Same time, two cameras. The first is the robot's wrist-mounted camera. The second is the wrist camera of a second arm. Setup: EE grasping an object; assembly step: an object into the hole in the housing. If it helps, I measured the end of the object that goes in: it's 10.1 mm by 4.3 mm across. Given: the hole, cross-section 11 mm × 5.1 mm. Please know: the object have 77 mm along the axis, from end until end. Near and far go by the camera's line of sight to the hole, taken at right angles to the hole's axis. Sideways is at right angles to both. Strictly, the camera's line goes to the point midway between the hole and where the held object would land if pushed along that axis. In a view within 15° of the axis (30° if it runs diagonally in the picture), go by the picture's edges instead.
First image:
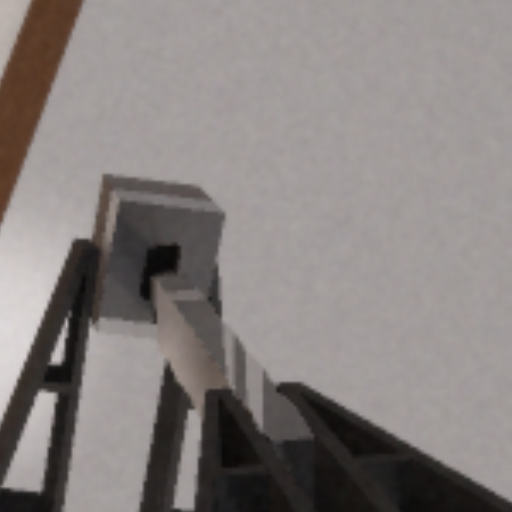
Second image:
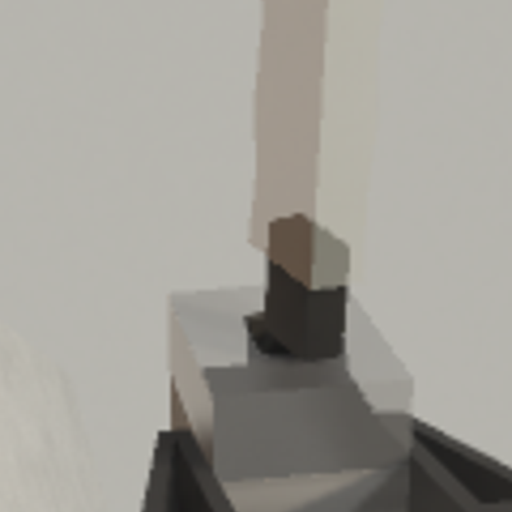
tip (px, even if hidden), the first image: [162, 296]
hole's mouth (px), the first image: [159, 273]
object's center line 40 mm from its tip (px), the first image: [217, 376]
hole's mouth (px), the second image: [281, 332]
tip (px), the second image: [300, 340]
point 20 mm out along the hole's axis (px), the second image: [281, 149]
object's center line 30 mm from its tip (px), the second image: [316, 49]
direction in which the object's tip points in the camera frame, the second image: [0.06, 0.91, 0.40]
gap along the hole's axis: 0.9 mm
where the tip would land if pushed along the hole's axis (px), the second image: [300, 348]
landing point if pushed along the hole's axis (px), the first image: [161, 295]
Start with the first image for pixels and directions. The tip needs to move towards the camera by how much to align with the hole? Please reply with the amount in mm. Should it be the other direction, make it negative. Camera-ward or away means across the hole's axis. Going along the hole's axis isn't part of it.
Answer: 3.7
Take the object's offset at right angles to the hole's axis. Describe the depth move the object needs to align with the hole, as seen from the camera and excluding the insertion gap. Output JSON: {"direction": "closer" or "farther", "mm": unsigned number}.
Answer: {"direction": "closer", "mm": 3.7}
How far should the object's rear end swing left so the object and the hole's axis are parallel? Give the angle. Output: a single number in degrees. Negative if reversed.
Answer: 1.8
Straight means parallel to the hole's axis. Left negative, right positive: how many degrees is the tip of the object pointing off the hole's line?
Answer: -1.8°
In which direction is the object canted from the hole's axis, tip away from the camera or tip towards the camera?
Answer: towards
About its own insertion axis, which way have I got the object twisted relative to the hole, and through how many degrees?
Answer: Counterclockwise, through 13.1 degrees.
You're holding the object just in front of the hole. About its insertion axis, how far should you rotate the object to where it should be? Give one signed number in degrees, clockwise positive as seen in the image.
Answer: +13.1°
